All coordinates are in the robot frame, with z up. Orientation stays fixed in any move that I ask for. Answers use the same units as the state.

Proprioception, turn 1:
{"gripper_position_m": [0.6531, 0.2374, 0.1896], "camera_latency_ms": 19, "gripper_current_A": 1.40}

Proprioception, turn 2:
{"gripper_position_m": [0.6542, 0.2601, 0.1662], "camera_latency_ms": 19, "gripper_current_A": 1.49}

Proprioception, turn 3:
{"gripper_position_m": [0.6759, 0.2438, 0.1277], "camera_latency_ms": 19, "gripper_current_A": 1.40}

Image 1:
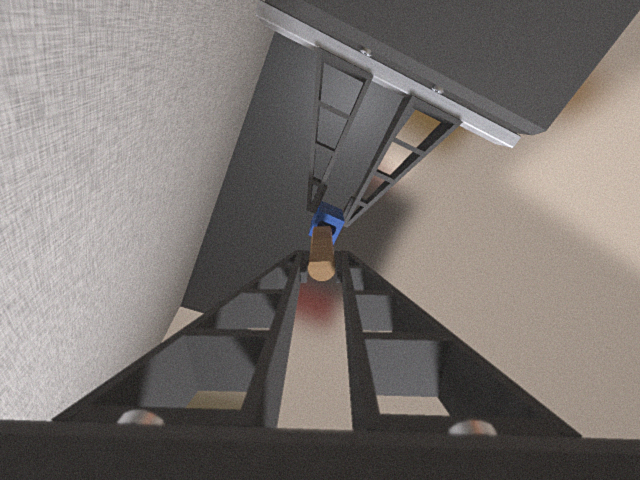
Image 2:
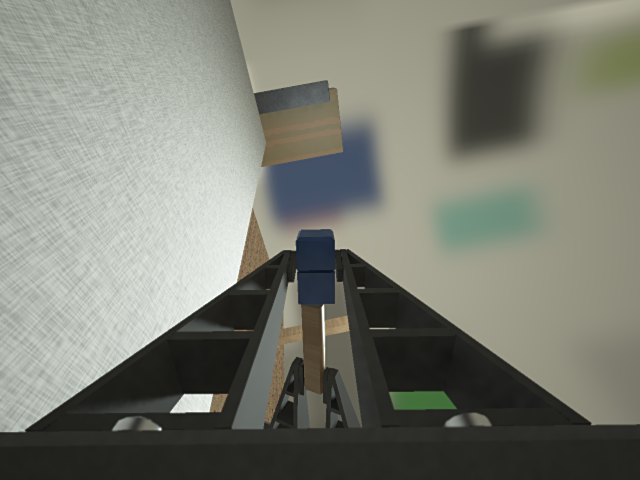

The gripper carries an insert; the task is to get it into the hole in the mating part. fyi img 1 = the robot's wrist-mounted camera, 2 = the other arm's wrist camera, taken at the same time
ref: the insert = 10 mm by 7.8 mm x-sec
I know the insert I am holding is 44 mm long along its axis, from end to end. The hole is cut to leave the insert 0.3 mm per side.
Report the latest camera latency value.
19 ms
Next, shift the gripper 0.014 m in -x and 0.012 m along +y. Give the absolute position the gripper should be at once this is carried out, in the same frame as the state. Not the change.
[0.6619, 0.2558, 0.1277]
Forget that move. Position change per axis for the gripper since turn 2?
[0.0217, -0.0163, -0.0385]
